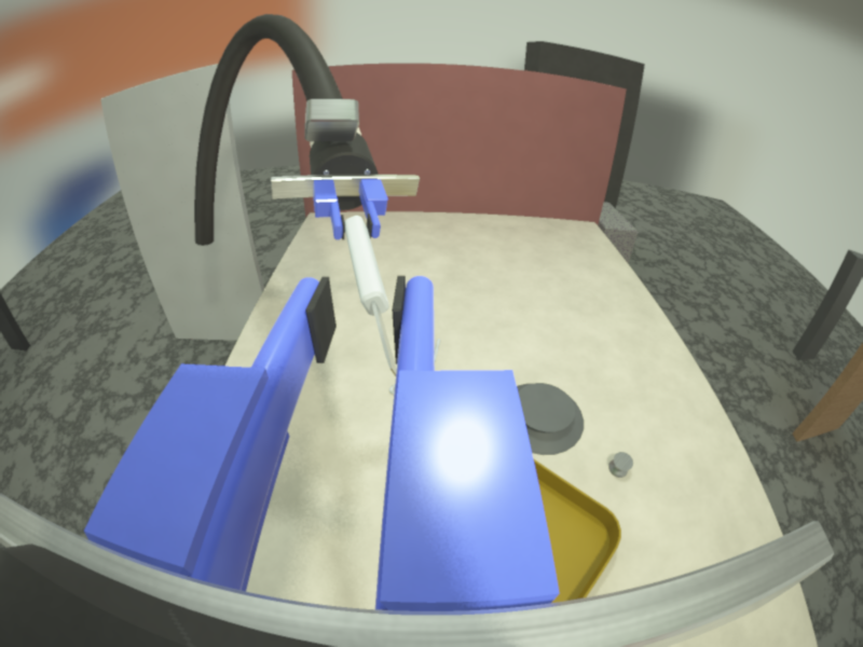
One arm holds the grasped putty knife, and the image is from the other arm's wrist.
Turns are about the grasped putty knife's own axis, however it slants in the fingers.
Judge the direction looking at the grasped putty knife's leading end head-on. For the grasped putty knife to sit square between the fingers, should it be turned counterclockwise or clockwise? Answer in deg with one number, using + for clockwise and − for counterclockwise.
26
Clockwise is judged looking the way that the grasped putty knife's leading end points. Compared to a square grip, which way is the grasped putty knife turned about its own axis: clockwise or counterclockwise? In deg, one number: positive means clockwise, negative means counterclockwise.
26
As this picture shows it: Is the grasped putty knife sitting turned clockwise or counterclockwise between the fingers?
Counterclockwise
